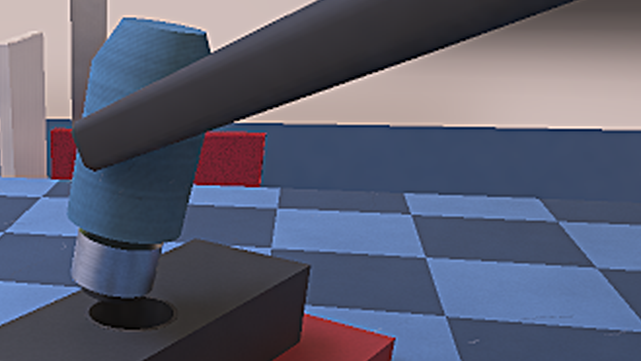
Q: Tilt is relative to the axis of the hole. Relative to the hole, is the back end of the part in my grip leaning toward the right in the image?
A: Yes
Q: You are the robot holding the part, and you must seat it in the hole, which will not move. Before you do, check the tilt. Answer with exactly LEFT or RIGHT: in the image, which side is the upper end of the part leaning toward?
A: RIGHT
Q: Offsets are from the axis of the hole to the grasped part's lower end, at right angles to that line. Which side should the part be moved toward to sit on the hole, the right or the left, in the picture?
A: right
